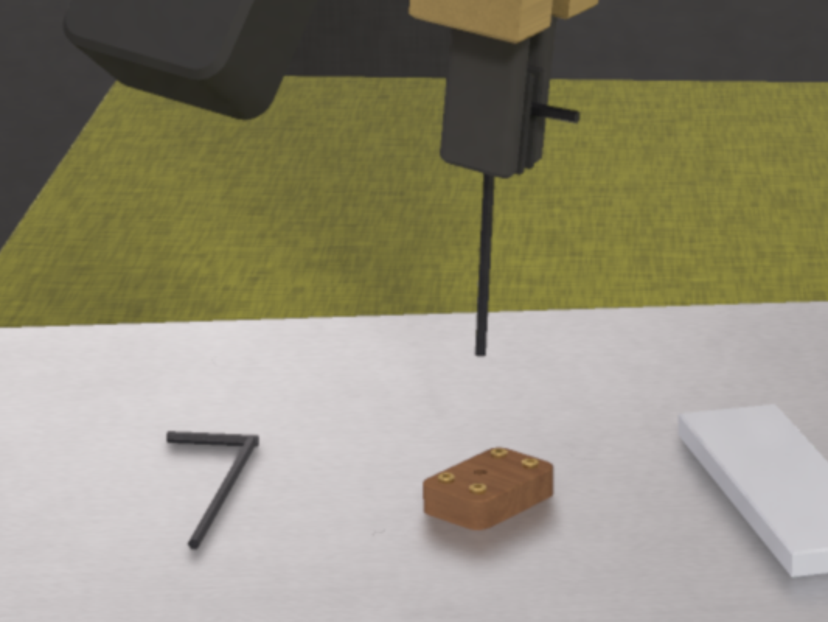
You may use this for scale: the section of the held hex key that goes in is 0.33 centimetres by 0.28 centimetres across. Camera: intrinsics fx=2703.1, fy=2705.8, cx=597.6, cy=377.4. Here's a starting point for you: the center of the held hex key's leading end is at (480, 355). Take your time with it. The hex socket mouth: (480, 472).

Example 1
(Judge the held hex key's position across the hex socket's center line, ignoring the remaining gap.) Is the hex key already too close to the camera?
No

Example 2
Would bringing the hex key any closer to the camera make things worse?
No

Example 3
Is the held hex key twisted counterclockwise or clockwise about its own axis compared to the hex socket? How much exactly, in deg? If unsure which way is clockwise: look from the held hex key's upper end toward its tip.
Can't tell exactly from this view: probably between 3 deg clockwise and 51 deg counterclockwise. I'd look again from closer, or from another side.

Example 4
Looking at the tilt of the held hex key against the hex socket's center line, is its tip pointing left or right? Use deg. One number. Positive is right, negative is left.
-3

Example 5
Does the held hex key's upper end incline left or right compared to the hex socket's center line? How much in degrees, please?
3 deg right
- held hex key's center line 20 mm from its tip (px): (484, 278)
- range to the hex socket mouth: 67.8 cm
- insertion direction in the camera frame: [-0.01, 0.93, 0.36]
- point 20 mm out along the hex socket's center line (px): (480, 397)

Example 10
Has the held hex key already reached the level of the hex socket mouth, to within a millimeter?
no
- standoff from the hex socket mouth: 29.9 mm
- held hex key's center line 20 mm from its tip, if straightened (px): (479, 278)
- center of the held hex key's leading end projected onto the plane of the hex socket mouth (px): (481, 466)
